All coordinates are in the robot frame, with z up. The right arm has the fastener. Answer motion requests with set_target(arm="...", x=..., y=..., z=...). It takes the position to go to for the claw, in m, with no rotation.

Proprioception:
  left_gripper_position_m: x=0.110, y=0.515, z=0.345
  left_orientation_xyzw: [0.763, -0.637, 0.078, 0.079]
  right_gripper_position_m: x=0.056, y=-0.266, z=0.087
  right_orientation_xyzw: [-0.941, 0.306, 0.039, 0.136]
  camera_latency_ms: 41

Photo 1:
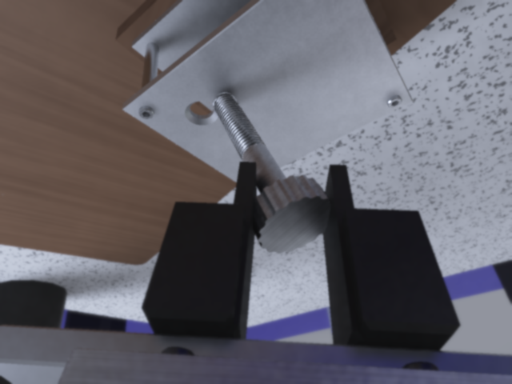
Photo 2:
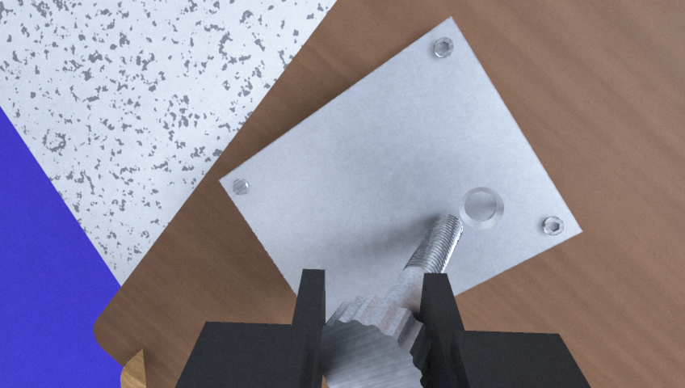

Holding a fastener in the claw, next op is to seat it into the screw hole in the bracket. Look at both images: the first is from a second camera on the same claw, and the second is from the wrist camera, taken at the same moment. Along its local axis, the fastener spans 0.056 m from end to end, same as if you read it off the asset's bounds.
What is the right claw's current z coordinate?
0.087

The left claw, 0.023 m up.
set_target(arm="left", x=0.110, y=0.515, z=0.368)

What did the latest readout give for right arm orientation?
[-0.941, 0.306, 0.039, 0.136]
